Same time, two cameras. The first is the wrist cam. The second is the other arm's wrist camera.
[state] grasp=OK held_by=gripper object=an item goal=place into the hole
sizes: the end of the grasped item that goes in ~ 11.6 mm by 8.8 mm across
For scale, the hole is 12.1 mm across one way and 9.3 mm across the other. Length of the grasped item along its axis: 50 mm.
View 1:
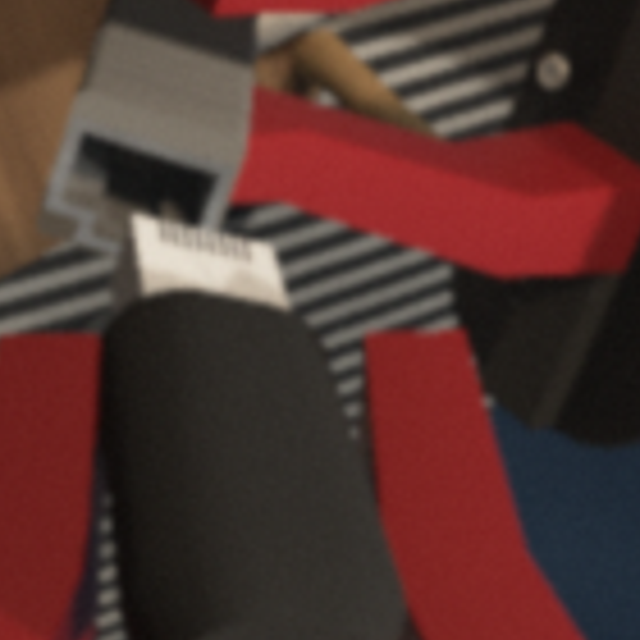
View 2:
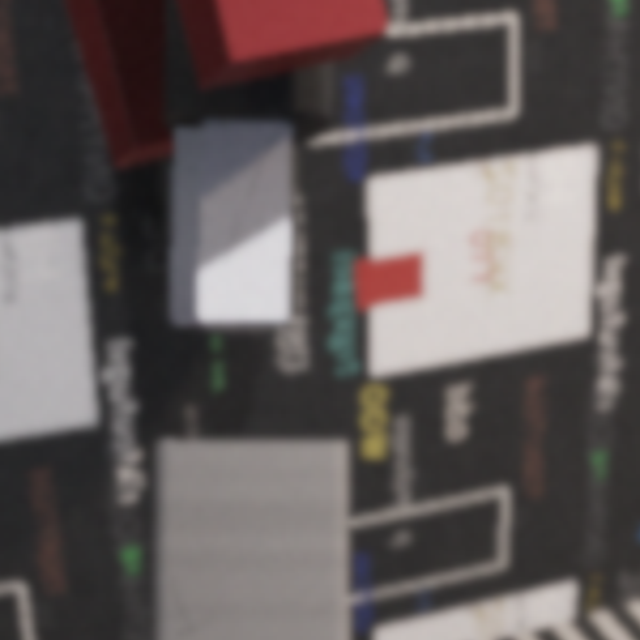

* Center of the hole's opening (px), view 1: (139, 188)
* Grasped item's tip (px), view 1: (189, 263)
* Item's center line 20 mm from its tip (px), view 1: (218, 401)
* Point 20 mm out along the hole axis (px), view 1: (114, 301)
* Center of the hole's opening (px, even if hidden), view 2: (250, 452)
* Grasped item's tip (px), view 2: (243, 325)
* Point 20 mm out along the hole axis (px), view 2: (251, 207)
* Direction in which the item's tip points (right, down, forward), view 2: [-0.01, 0.99, -0.16]
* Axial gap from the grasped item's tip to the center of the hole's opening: 9.3 mm
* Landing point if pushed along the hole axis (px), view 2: (242, 444)
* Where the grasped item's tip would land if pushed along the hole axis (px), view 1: (197, 212)
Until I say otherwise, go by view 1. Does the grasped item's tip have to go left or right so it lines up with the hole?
Left
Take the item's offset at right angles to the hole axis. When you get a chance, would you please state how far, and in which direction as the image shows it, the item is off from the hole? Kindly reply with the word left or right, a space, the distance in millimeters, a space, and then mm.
right 5.2 mm
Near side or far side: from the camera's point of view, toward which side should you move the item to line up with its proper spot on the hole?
Near side
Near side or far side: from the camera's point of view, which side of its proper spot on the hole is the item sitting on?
Far side
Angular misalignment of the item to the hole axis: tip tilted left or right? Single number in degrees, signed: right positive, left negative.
-9.8
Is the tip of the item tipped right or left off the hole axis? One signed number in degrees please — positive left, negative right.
9.8
